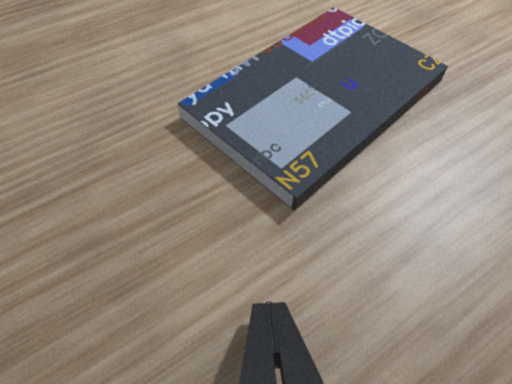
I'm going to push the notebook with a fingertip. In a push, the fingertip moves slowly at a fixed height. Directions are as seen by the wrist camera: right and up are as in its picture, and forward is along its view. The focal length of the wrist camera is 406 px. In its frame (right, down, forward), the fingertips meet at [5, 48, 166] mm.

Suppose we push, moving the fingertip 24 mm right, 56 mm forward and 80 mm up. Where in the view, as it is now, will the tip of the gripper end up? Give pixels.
[309, 132]

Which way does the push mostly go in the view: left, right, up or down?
up

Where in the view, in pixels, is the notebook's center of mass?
[317, 91]

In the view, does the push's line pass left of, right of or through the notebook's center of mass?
Through it

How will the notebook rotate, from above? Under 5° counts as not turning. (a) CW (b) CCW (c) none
c
